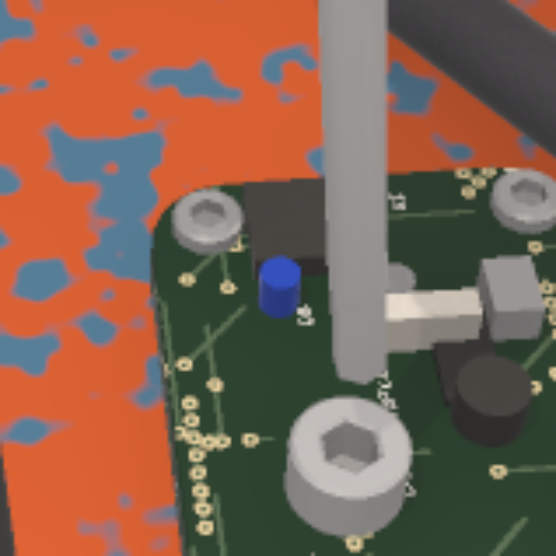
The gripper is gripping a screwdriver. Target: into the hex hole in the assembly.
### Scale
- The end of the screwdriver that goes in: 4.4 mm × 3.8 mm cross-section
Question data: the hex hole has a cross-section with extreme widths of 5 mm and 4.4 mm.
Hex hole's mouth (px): (350, 443)
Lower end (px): (359, 364)
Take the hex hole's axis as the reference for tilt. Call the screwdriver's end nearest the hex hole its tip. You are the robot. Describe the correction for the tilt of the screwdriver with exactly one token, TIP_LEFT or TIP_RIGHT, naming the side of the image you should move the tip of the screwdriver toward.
TIP_LEFT
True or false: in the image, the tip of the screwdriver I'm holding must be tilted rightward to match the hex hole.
False
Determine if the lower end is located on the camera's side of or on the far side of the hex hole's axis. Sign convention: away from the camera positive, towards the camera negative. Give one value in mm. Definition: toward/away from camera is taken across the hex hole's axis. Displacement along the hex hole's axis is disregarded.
1.4
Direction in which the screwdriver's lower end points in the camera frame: [0.13, 0.67, 0.73]
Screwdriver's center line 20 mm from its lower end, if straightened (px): (383, 197)
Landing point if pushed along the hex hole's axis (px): (350, 429)
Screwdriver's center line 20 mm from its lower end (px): (356, 194)
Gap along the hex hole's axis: 9.0 mm
